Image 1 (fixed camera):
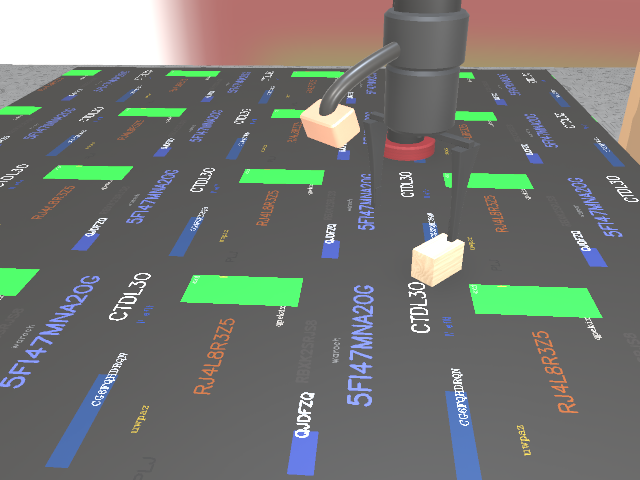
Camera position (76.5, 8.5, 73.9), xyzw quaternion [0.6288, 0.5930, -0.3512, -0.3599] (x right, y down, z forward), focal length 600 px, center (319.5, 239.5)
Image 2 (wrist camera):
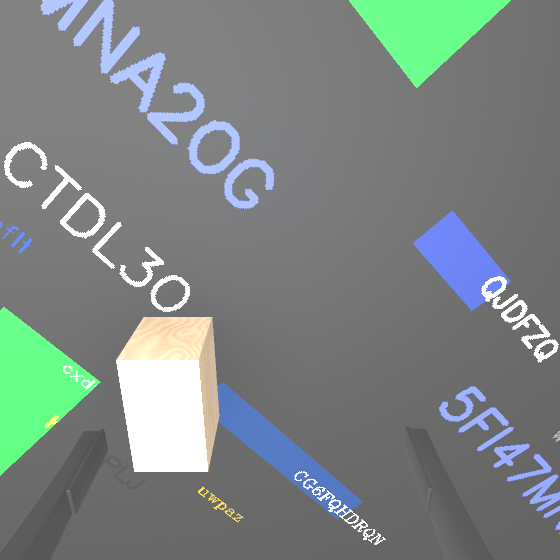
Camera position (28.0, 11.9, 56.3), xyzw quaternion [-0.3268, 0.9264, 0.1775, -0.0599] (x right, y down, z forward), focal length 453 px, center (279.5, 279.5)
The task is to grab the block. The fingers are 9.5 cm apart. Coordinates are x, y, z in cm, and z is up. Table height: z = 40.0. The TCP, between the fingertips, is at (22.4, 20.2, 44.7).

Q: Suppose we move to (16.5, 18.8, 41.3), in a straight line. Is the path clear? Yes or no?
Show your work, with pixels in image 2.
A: Path of the gripper's tip: (254, 438) to (394, 433)
Height above the table: 4.7 cm to 1.3 cm
After 3.1 cm, a finger hits the block at (194, 445).
Answer: No
